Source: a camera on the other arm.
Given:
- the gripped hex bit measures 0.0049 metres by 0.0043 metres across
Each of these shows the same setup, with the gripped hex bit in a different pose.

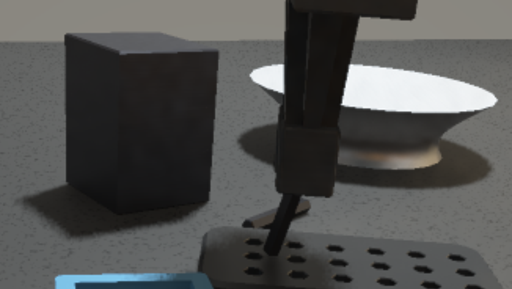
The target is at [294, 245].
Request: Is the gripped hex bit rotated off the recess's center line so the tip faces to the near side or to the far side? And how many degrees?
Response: Far side, 26.4°
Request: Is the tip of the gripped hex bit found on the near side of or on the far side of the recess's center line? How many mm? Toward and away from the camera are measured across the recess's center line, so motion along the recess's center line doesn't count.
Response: Near side, 8.2 mm
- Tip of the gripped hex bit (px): [271, 250]
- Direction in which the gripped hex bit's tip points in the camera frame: [-0.21, 0.59, 0.78]

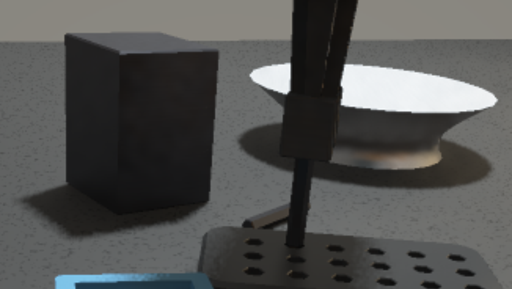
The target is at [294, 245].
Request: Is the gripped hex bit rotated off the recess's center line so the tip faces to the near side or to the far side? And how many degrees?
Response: Near side, 0.3°
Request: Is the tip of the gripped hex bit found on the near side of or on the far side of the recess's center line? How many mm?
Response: Far side, 0.1 mm
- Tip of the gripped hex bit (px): [294, 244]
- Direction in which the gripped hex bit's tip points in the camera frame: [-0.08, 0.90, 0.42]

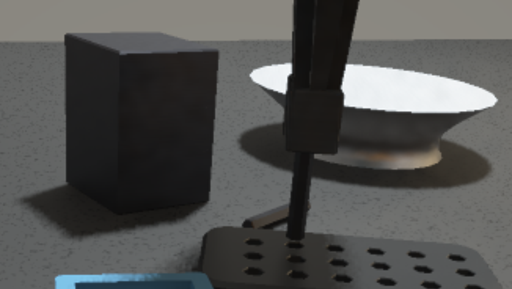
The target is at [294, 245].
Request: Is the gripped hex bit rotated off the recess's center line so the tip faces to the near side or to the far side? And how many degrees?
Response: Far side, 0.1°
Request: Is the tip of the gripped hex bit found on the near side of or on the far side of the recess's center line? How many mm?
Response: 0.0 mm
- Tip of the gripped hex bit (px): [294, 238]
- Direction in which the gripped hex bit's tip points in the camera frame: [-0.07, 0.90, 0.42]

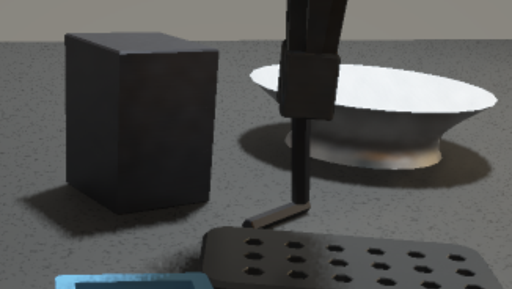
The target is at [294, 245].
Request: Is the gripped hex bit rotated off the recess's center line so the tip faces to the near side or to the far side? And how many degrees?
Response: Far side, 10.7°
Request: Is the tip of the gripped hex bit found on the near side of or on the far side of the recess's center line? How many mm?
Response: Far side, 4.3 mm
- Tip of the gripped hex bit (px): [300, 201]
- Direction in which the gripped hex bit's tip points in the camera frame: [0.04, 0.82, 0.57]

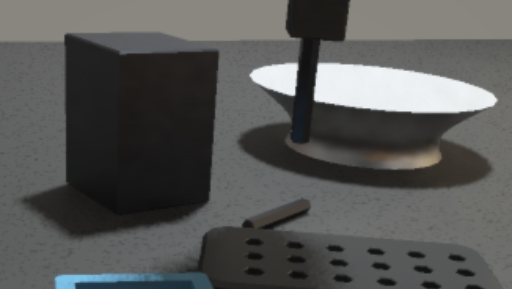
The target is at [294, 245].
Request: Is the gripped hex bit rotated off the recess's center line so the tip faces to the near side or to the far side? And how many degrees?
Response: Far side, 3.2°
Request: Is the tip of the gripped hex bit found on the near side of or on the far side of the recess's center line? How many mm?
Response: Near side, 0.2 mm
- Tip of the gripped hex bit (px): [299, 141]
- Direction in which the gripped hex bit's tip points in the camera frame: [-0.06, 0.88, 0.47]

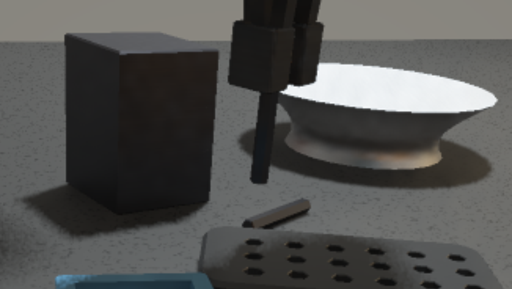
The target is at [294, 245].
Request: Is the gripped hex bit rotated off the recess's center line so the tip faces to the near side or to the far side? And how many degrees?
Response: Far side, 2.1°
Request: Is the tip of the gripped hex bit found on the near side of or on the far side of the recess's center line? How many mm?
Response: Far side, 3.3 mm
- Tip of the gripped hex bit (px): [258, 182]
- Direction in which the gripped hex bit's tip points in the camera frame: [-0.10, 0.88, 0.46]

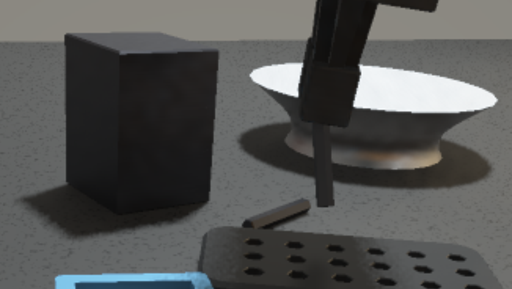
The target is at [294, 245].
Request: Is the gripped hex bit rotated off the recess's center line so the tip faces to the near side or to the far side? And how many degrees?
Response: Near side, 17.5°
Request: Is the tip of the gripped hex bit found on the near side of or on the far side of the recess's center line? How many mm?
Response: Far side, 7.5 mm
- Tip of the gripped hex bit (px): [325, 207]
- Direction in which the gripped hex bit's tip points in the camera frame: [0.07, 0.99, 0.11]

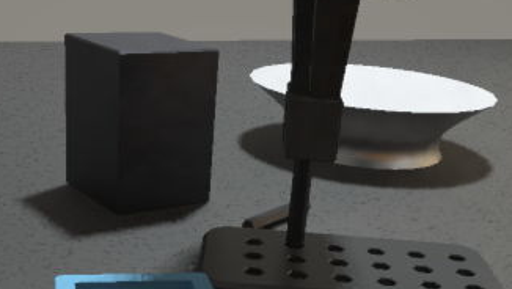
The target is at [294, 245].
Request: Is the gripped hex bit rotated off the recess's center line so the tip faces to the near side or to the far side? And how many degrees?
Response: 0.0°
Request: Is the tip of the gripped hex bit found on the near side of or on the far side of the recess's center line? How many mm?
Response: 0.0 mm
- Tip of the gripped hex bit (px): [294, 244]
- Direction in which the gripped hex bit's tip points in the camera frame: [-0.07, 0.90, 0.42]
